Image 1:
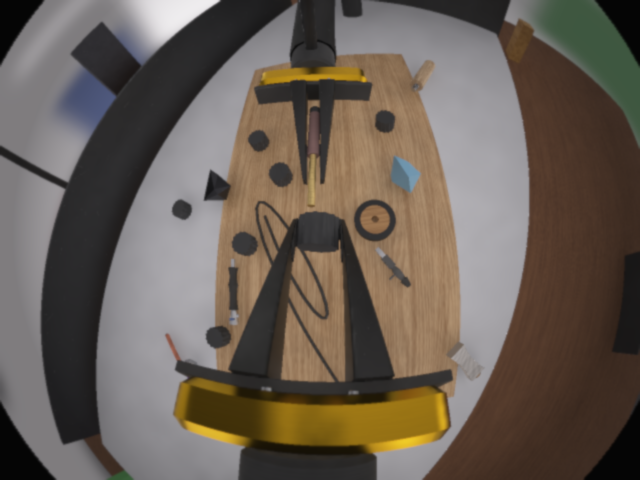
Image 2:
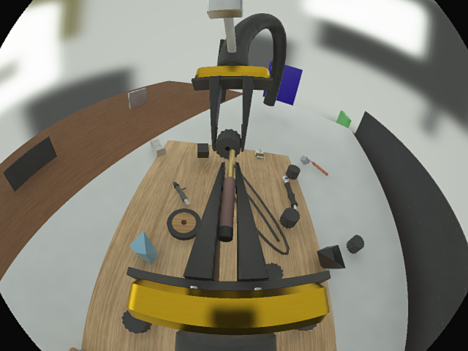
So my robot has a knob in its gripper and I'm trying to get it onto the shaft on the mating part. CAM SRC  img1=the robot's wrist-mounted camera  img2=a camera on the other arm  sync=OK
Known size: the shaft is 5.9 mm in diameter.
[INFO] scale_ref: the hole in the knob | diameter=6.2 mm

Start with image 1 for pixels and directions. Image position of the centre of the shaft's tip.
[311, 205]
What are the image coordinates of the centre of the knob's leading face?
[319, 218]
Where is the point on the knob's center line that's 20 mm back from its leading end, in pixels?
[317, 245]
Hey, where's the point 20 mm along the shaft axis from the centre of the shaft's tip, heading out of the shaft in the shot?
[310, 231]
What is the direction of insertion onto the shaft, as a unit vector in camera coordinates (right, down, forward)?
[0.02, -0.96, 0.28]
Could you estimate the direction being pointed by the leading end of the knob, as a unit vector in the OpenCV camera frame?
[0.07, -0.96, 0.27]
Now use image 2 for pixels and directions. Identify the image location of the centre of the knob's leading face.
[227, 148]
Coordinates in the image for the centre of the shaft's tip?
[232, 151]
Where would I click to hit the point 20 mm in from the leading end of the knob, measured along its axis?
[229, 140]
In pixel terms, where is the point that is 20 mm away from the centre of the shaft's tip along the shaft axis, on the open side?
[233, 142]
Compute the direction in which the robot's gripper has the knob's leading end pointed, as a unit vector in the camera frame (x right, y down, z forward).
[-0.10, 0.65, -0.75]
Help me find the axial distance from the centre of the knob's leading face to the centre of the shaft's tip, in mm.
9 mm
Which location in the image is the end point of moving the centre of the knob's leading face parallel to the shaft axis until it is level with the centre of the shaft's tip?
[226, 153]
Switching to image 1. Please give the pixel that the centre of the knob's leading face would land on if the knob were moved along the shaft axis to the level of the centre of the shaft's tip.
[319, 207]
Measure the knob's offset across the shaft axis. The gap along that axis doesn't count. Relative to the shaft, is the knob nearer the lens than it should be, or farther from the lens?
Farther
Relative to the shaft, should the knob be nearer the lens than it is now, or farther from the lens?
Nearer
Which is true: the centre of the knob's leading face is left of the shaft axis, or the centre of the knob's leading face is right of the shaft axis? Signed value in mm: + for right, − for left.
+6
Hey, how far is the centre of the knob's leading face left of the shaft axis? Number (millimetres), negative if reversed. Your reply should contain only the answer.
-6
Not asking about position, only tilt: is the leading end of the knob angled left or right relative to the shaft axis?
Right
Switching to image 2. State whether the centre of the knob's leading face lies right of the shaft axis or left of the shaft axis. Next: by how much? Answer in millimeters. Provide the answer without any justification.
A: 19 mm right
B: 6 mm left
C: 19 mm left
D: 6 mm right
B
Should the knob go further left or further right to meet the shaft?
right
